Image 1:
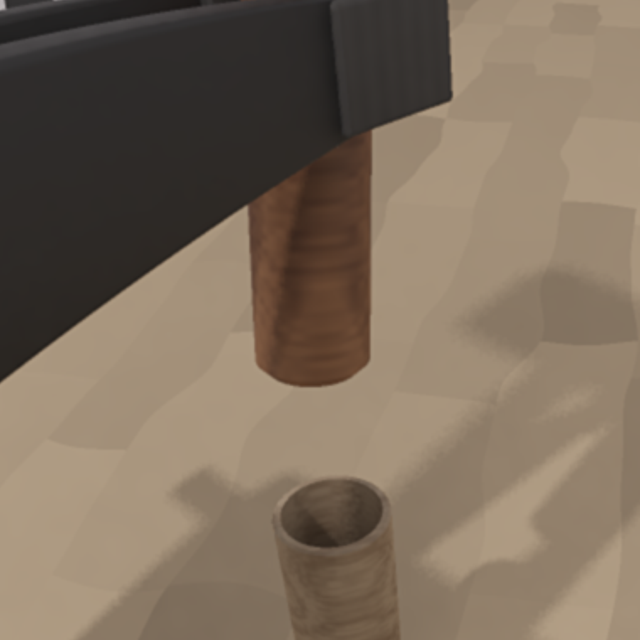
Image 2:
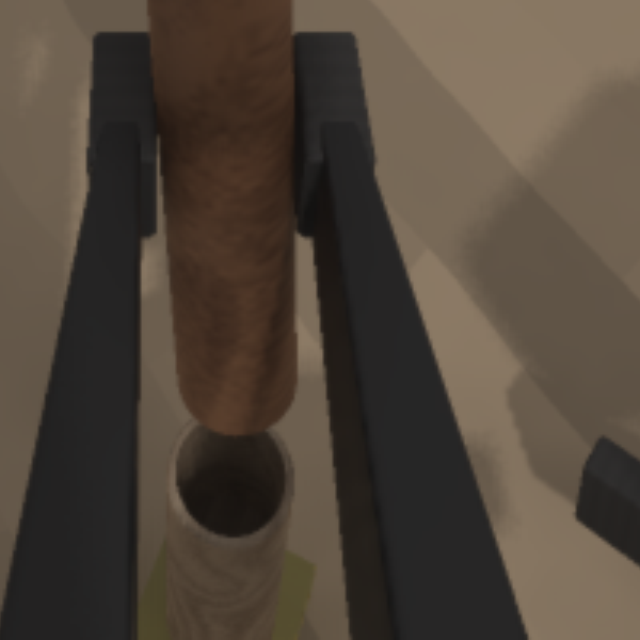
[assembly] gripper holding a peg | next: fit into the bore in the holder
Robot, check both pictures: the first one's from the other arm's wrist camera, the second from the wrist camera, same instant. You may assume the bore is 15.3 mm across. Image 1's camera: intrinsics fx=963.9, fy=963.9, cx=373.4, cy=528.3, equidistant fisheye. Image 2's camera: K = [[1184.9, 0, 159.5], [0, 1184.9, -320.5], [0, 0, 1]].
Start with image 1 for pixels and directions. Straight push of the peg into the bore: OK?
Not yet. Tilt the peg's tail end 5 deg left and 8 deg to the near side, pivoting on its bottom. Then slide it straight in.
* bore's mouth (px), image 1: (331, 512)
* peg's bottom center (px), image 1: (313, 367)
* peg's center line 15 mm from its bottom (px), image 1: (310, 259)
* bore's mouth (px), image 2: (230, 473)
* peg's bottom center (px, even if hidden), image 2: (237, 383)
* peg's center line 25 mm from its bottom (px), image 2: (231, 246)
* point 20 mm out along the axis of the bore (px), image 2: (235, 404)
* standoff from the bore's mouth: 25.3 mm
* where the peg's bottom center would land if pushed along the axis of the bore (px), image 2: (230, 473)
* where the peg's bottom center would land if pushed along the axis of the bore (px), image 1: (331, 511)
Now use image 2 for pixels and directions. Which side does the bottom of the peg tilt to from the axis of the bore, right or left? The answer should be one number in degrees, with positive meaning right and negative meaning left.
4
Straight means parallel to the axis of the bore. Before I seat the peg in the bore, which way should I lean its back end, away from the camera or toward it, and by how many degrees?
Toward the camera, by 8 degrees.
